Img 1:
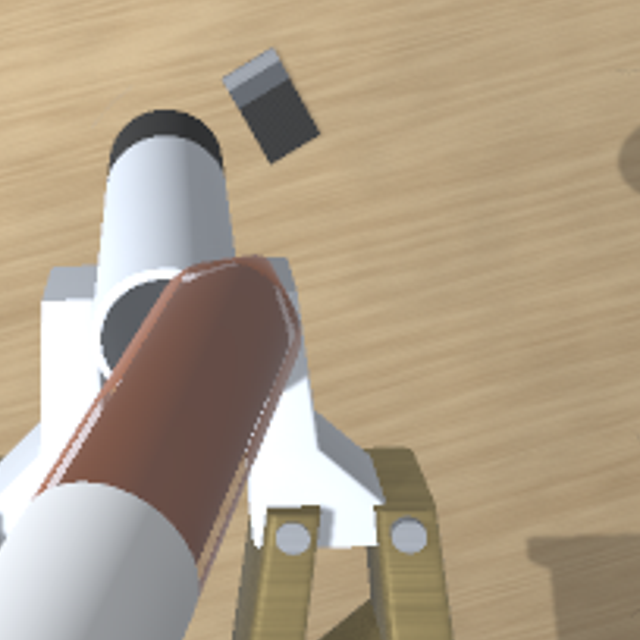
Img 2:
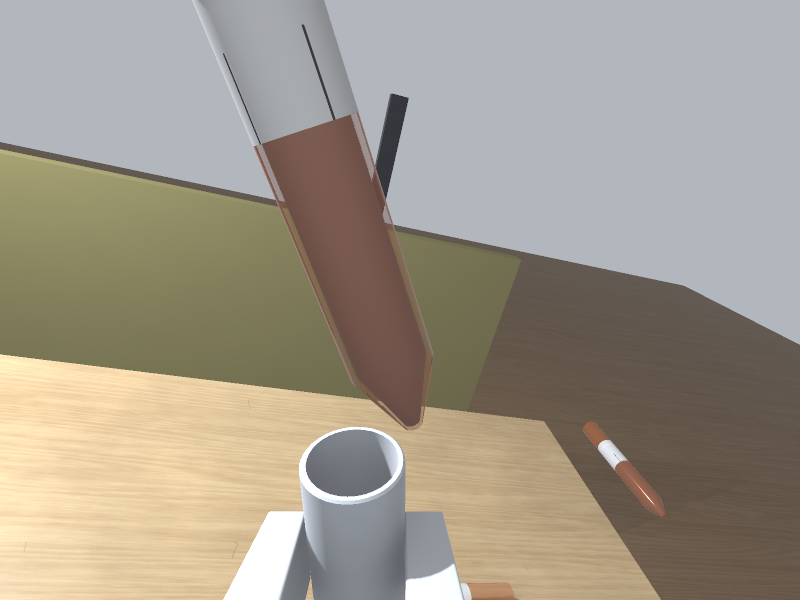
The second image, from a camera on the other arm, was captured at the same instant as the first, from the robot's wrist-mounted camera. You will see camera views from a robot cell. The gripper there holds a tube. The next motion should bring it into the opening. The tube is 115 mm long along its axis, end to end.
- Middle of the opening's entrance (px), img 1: (168, 340)
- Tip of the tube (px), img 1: (257, 269)
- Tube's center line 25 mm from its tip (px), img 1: (203, 373)
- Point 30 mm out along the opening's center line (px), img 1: (170, 472)
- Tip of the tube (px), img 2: (413, 423)
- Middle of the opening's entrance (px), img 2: (352, 459)
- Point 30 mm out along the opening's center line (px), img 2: (344, 308)
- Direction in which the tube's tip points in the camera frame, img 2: [0.29, 0.87, 0.40]
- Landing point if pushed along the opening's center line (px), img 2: (413, 426)
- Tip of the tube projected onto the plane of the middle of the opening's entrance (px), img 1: (256, 267)
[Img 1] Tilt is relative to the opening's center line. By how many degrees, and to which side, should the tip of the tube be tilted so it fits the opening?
17° to the left
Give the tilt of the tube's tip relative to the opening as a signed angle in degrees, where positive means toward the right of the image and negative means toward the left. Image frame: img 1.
+17°
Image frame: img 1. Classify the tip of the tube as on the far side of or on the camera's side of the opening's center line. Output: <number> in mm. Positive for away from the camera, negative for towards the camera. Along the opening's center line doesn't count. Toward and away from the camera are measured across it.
-9.1
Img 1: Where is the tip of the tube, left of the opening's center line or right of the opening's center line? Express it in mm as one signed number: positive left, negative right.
-11.5
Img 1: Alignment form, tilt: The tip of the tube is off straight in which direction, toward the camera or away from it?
The tip is off straight by 2° toward the camera.
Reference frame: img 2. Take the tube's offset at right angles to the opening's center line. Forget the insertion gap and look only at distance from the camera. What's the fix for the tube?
Move it toward the camera.
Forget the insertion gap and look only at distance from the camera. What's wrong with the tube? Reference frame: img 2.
Too far from the camera.
